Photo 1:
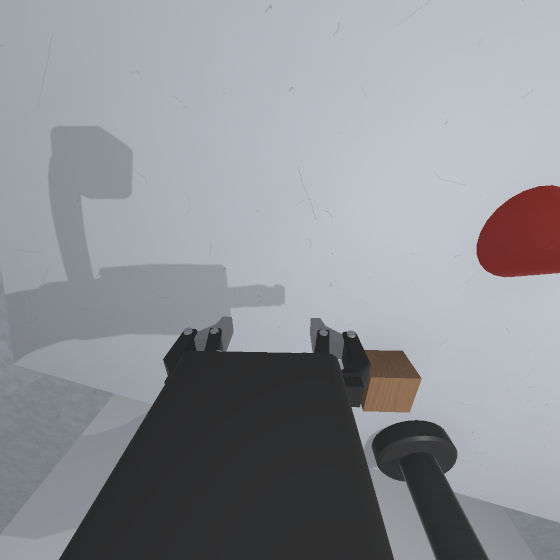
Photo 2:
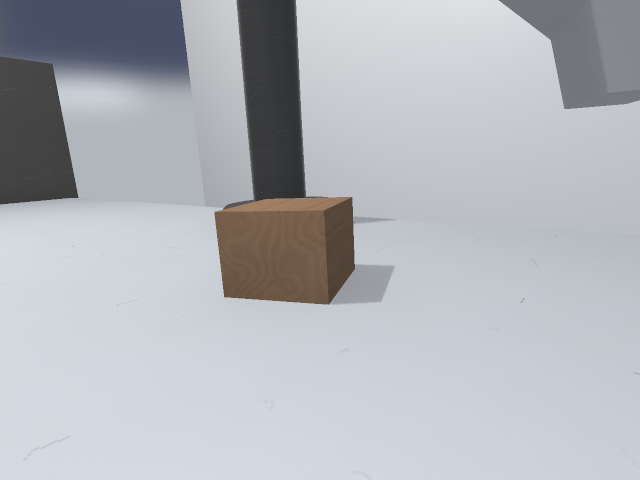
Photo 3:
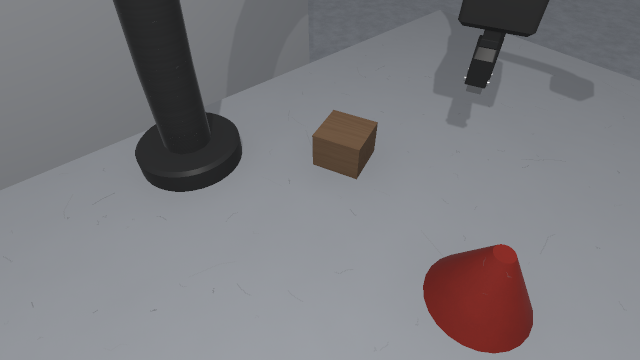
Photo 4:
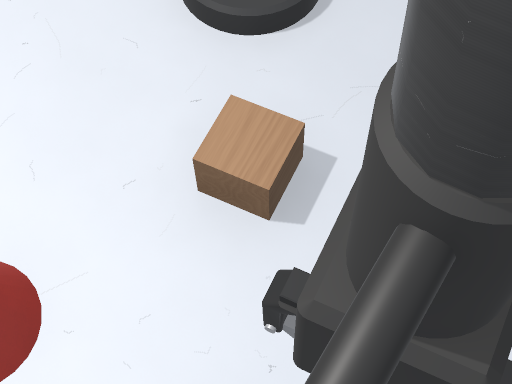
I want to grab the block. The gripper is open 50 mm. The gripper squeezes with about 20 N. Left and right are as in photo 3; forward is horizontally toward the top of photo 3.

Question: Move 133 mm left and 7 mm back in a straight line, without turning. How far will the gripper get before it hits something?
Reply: All the way
